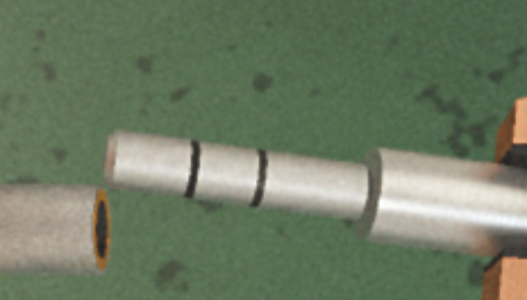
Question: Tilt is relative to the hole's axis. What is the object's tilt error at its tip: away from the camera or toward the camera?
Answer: The tip is off by 17° toward the camera.
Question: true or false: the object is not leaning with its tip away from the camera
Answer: true
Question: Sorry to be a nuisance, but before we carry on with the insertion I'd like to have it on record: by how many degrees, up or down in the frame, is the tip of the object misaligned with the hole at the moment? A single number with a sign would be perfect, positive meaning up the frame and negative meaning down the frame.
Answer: +7°
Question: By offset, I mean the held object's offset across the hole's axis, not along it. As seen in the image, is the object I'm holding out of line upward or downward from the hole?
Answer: upward
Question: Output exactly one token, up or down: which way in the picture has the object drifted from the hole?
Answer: up
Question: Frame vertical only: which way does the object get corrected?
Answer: Toward the bottom
